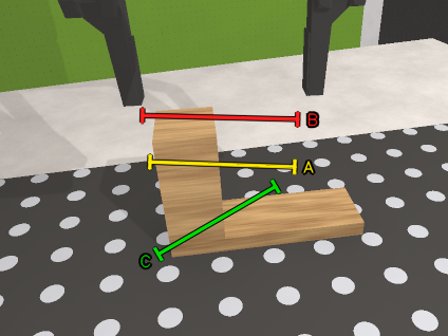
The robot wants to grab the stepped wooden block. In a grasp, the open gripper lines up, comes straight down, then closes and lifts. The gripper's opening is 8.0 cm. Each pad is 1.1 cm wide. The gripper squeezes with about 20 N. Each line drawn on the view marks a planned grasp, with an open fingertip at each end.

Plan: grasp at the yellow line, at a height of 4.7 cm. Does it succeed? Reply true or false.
true
